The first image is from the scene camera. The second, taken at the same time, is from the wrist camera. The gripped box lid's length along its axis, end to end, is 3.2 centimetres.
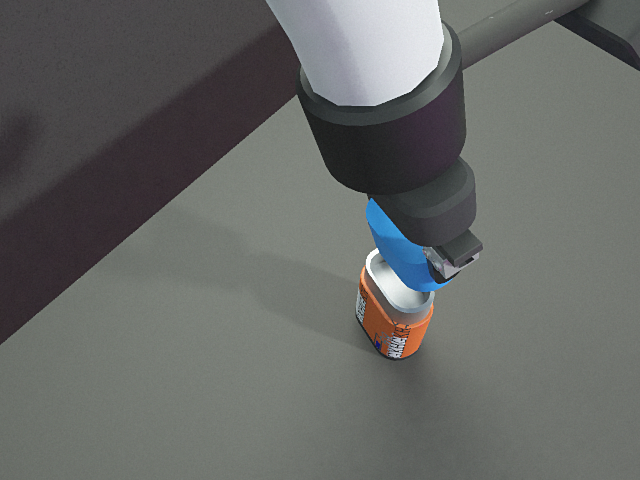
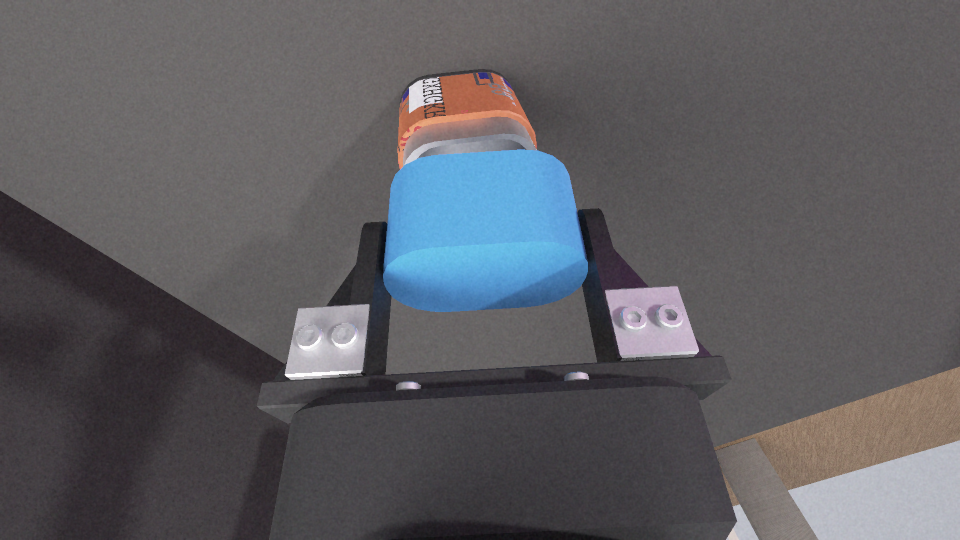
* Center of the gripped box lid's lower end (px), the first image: (415, 251)
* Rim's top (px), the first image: (399, 277)
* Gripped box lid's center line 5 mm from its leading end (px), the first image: (414, 247)
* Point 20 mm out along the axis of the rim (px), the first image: (404, 259)
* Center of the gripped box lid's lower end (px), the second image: (480, 193)
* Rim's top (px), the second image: (472, 175)
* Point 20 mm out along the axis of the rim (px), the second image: (478, 206)
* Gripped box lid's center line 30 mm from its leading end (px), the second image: (485, 275)
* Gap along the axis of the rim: 23.8 mm
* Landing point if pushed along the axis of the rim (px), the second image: (472, 158)
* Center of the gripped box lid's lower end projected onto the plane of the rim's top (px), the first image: (409, 273)
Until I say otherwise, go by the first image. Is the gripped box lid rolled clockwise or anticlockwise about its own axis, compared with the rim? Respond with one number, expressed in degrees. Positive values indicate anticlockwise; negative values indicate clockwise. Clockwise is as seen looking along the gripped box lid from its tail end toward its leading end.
0
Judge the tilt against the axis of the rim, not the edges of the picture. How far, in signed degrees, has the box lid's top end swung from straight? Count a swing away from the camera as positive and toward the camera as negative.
-8°
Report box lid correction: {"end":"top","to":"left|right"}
{"end":"top","to":"right"}
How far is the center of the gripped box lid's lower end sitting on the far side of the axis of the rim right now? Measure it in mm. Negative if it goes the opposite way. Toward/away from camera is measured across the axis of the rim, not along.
4.7
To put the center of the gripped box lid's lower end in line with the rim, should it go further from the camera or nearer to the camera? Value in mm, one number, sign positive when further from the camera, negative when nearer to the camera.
-4.7
